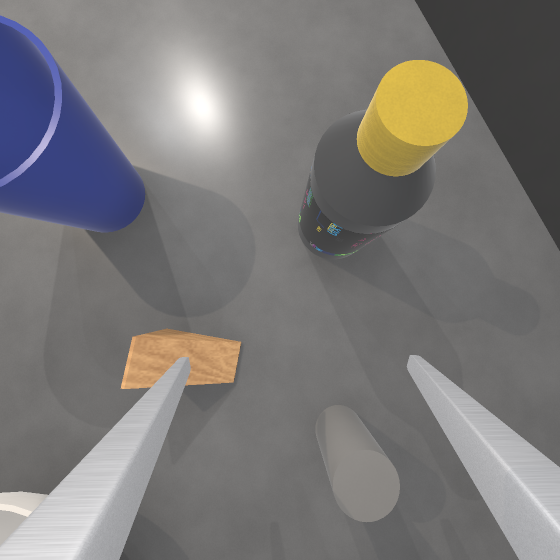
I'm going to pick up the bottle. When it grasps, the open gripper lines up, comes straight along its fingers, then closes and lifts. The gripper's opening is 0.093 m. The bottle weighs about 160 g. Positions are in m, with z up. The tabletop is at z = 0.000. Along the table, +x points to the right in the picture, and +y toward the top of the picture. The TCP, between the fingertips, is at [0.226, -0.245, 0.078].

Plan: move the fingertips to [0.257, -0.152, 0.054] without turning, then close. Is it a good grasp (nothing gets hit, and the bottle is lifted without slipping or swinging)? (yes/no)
yes

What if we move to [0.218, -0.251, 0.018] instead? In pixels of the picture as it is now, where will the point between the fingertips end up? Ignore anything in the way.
[280, 349]
